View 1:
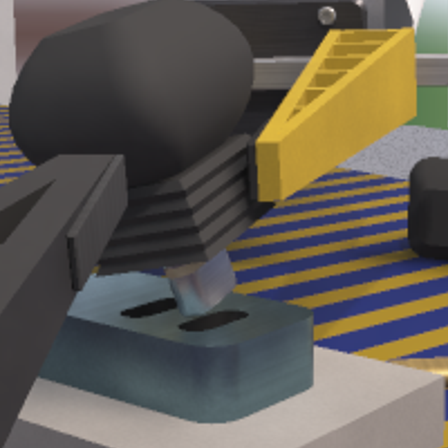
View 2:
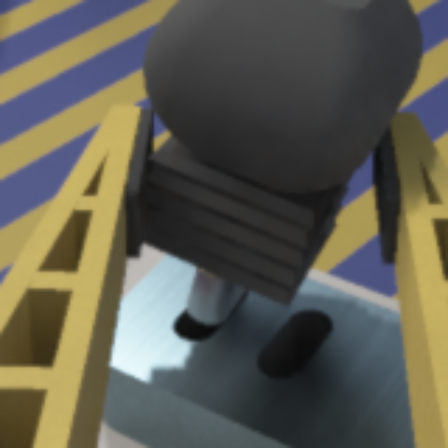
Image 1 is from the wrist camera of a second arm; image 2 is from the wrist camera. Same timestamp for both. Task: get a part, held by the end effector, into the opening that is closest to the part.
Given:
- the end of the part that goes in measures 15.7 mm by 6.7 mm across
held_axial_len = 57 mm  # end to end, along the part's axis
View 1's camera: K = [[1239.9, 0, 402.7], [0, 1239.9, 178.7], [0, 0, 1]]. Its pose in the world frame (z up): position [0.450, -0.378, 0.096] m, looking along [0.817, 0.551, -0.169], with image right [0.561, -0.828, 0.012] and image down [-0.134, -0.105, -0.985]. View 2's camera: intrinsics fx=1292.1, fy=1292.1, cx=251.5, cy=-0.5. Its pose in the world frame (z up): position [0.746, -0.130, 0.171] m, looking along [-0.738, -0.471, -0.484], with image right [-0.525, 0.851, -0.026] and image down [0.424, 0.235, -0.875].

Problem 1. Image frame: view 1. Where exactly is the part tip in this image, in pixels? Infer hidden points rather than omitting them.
[210, 299]
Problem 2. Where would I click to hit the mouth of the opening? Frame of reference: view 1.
[213, 320]
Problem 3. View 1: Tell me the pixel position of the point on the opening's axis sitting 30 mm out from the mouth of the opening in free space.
[211, 165]
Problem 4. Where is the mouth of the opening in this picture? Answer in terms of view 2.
[211, 308]
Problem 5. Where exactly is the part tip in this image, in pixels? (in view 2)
[216, 296]
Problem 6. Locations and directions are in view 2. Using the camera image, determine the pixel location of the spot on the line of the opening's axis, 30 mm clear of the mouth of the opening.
[203, 153]
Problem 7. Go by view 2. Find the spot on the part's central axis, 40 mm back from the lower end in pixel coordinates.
[285, 73]
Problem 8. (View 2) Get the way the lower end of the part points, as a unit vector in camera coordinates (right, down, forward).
[-0.26, 0.89, 0.36]
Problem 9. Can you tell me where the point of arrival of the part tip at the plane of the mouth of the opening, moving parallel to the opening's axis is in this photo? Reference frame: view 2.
[217, 314]
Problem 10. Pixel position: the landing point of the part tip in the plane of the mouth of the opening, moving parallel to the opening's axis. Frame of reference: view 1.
[210, 318]
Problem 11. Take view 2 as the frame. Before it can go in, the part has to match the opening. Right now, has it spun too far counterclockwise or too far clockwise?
counterclockwise
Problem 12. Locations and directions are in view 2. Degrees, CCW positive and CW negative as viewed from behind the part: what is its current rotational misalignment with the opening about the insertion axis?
12°
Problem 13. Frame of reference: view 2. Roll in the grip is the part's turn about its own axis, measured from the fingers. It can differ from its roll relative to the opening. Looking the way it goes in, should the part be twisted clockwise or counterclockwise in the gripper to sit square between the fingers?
It should be twisted counterclockwise in the gripper.
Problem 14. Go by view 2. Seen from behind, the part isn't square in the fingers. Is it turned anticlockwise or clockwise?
clockwise
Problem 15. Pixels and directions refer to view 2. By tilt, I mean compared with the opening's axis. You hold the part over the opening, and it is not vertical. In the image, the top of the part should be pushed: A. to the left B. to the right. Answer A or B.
A
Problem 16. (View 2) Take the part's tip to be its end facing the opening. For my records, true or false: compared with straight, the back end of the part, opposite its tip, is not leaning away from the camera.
False
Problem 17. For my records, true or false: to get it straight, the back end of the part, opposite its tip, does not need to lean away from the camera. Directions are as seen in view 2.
True
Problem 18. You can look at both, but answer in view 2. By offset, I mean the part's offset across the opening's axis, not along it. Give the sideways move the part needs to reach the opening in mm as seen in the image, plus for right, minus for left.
-1 mm
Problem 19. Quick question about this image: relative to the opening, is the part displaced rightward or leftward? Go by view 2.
It's displaced rightward.
